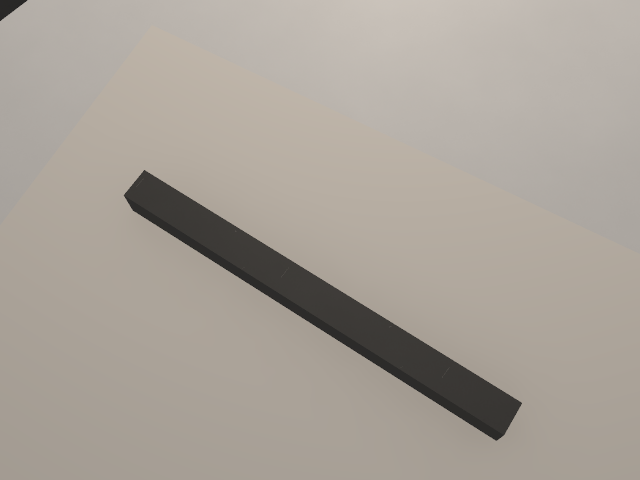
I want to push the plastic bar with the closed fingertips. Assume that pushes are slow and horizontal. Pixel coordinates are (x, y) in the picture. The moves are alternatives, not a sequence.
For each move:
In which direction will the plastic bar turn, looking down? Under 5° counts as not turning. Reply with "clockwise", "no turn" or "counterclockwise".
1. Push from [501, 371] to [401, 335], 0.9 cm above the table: no turn
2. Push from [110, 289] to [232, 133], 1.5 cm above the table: clockwise
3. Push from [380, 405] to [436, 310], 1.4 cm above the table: counterclockwise
